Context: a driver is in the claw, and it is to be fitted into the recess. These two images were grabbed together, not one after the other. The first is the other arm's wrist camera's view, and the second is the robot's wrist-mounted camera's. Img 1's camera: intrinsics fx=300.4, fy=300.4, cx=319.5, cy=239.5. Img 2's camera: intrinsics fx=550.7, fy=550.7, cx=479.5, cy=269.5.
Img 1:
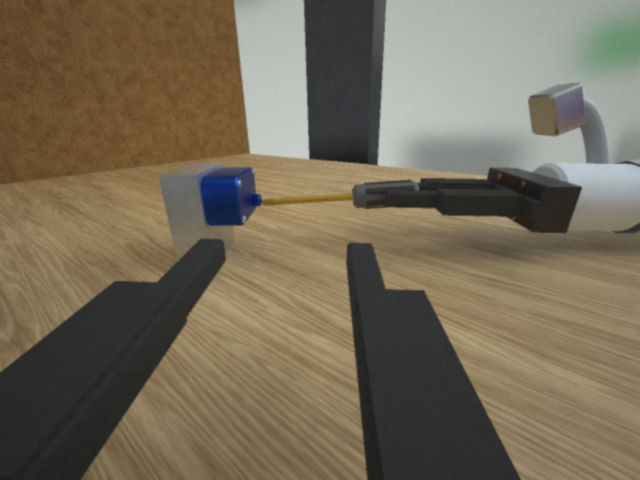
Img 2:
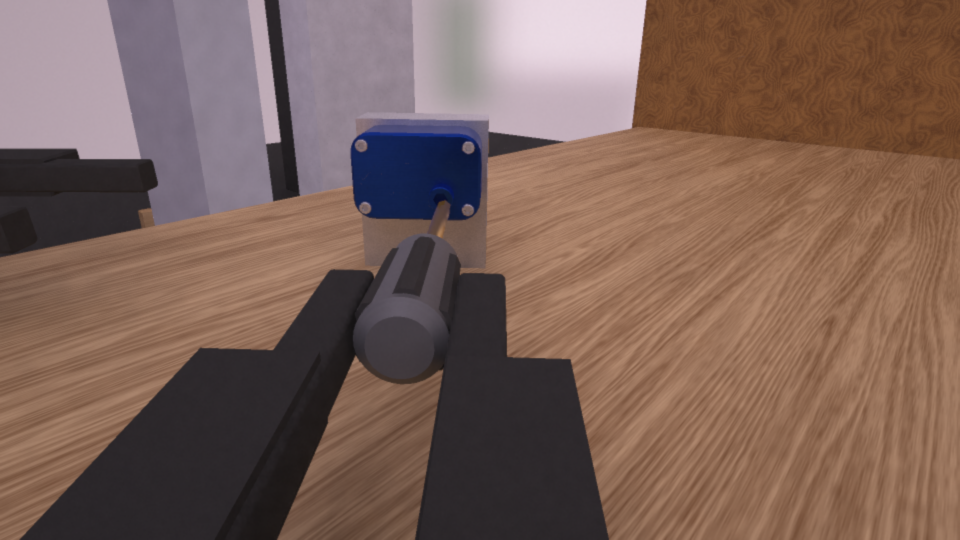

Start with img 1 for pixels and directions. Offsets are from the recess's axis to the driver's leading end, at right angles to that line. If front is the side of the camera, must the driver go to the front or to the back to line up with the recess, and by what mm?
To the front, 2 mm.

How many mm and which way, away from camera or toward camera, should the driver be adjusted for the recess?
2 mm toward the camera.

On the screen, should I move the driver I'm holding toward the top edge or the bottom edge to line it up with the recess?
top

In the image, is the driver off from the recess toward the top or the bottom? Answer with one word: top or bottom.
bottom

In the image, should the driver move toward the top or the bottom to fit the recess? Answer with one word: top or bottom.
top

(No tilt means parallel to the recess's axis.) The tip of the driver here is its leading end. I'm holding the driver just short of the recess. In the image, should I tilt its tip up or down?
Up
